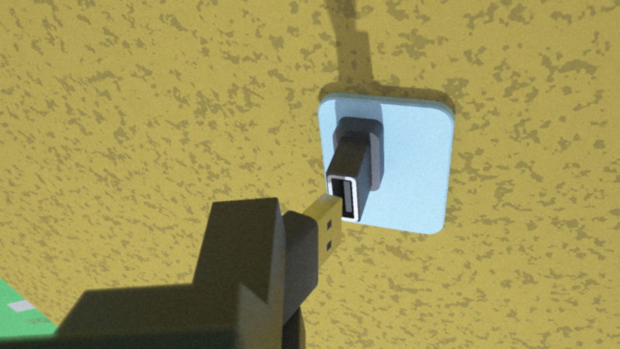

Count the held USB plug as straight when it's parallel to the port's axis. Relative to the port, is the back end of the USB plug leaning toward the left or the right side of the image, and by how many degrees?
Toward the left side, 16 degrees
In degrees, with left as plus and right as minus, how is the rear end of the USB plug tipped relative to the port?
+16°
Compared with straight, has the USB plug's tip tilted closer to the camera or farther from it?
Farther from the camera.
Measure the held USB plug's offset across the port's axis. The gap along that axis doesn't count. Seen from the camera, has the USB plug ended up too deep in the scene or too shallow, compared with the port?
Too shallow
